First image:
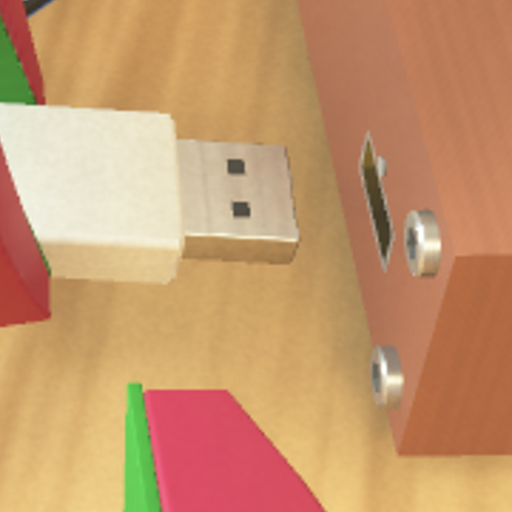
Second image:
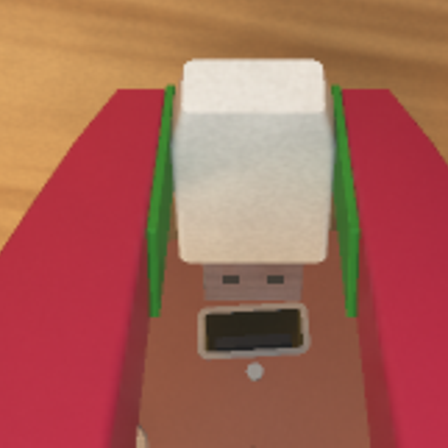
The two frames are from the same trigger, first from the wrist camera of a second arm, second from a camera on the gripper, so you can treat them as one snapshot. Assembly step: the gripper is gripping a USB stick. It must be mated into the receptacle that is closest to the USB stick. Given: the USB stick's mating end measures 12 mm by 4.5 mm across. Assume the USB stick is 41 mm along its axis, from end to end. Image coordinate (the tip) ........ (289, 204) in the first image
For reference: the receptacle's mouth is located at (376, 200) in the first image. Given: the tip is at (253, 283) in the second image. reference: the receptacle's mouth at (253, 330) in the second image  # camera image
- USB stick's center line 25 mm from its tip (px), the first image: (48, 189)
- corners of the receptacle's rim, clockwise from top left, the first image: (368, 136), (392, 234), (384, 265), (361, 167)
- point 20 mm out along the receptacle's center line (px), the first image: (182, 202)
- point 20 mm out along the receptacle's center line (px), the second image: (247, 238)
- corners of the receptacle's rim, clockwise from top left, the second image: (204, 314), (300, 308), (303, 347), (204, 353)
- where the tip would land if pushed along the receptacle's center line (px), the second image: (255, 322)
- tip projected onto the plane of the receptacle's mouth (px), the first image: (374, 203)
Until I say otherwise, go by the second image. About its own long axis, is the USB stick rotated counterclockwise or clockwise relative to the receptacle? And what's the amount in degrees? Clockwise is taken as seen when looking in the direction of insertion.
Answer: clockwise, 3°
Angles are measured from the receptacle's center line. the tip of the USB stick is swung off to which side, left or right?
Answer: left
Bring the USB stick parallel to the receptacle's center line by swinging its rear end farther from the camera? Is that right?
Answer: yes
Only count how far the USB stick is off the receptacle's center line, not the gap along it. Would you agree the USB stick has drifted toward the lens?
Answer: No
